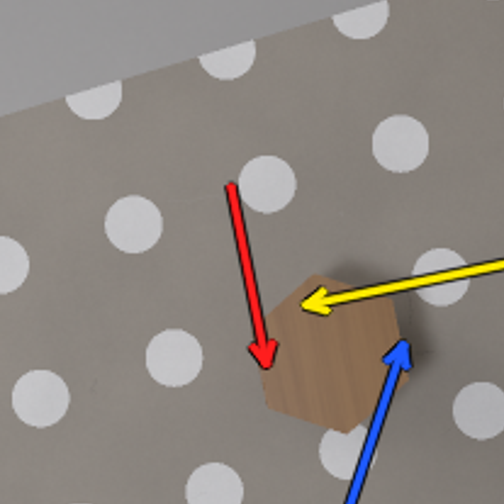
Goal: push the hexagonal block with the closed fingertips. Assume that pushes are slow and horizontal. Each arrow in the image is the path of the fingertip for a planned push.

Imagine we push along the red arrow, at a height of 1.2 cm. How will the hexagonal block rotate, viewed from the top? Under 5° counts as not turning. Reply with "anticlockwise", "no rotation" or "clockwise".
anticlockwise

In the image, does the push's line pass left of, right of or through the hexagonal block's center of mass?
Left of it

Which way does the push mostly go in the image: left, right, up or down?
down

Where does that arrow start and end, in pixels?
From (231, 186) to (266, 364)
